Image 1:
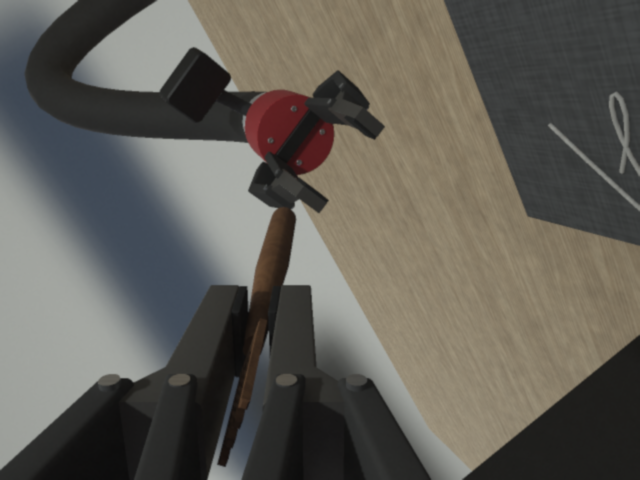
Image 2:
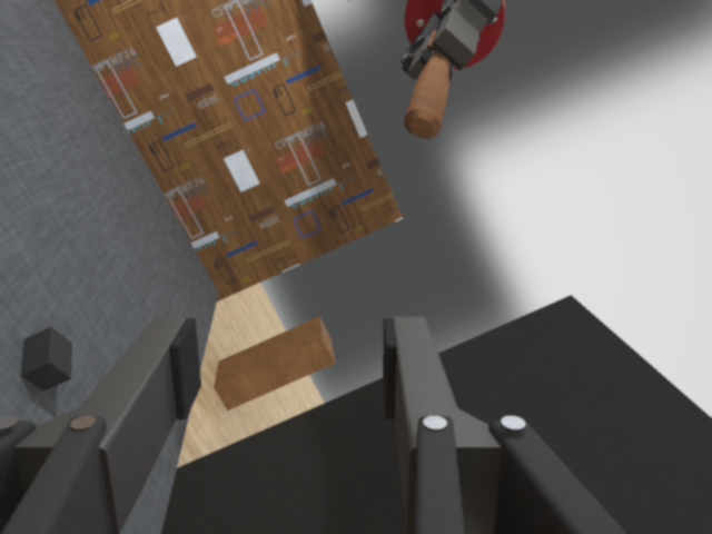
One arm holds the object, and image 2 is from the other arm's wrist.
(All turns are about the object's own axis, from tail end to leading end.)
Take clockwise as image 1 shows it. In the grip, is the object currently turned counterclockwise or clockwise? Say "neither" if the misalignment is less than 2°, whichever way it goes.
Clockwise
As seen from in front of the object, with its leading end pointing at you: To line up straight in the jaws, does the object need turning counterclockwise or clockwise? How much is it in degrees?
Clockwise, 20°
